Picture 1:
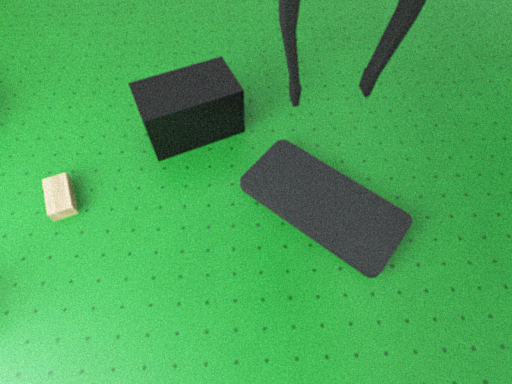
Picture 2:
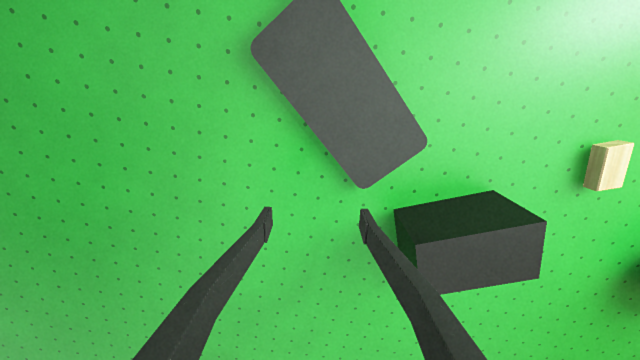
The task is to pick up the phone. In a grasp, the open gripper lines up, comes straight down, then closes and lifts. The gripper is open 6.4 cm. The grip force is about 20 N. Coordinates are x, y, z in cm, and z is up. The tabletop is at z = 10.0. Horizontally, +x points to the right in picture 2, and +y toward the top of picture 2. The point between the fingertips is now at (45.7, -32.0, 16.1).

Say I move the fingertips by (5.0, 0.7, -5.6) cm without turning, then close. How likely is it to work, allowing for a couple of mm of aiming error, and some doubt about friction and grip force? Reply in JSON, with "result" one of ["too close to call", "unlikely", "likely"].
{"result": "unlikely"}

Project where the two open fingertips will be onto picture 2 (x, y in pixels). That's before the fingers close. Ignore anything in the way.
(336, 179) and (403, 180)

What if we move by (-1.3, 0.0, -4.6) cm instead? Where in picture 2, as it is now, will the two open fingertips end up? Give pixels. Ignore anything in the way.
(268, 191) and (337, 192)

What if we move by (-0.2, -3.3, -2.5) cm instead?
(278, 235) and (350, 236)

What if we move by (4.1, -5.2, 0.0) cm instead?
(327, 271) and (406, 273)

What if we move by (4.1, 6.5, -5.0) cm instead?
(327, 117) and (403, 119)

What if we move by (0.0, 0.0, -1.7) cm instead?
(276, 205) and (356, 207)

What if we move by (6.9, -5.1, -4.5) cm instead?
(354, 238) and (418, 240)

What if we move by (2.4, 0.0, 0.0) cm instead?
(305, 216) and (392, 217)
